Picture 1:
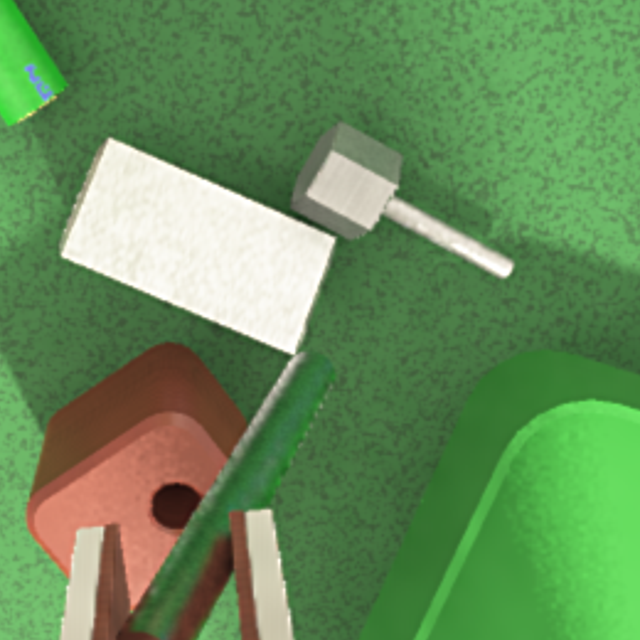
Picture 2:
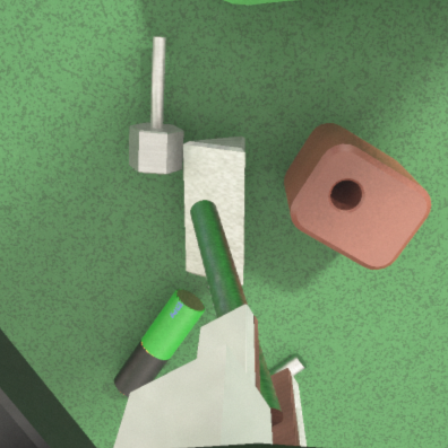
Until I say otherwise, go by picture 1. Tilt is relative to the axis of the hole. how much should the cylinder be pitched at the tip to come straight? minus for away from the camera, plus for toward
-2.2°
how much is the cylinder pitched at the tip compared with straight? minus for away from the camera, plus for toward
+2.2°
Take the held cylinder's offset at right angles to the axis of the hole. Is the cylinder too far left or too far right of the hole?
right
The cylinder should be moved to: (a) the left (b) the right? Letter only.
a
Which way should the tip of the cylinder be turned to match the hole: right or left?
Left
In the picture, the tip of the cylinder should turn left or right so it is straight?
left
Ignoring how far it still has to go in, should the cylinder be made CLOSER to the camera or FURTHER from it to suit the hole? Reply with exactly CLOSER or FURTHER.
FURTHER
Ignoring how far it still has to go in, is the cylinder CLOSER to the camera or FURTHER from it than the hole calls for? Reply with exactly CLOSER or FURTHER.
CLOSER
